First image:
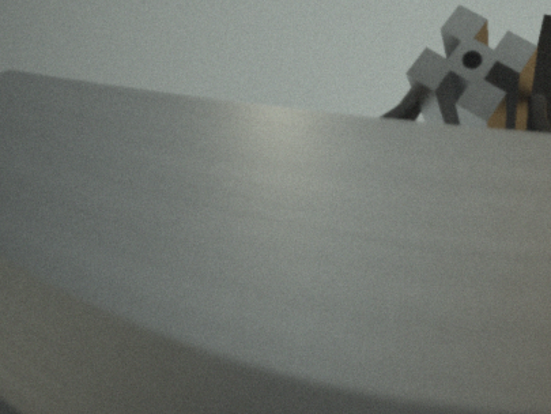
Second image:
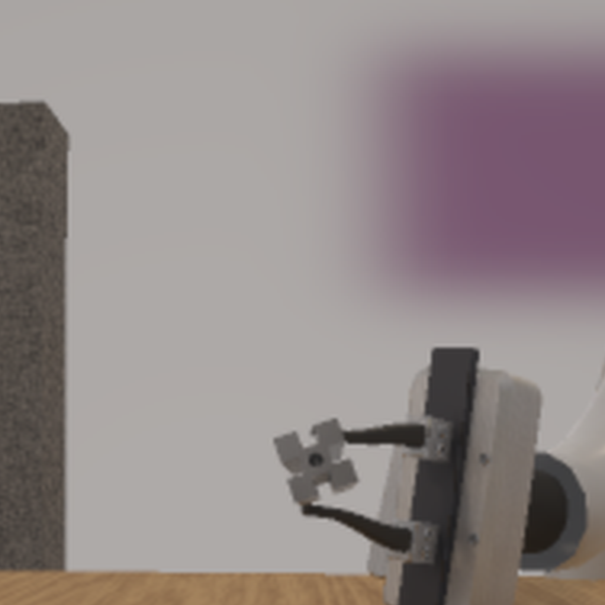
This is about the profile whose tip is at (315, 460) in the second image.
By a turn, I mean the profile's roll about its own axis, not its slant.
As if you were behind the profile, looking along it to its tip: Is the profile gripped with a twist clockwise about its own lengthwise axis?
Yes
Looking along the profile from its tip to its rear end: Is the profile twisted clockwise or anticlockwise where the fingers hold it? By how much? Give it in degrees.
Anticlockwise, 26.7 degrees
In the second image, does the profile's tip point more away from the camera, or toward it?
Toward
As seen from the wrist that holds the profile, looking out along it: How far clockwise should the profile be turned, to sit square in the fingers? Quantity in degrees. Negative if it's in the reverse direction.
-26.7
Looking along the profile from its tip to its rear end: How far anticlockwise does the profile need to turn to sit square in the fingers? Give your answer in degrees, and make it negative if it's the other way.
-26.7
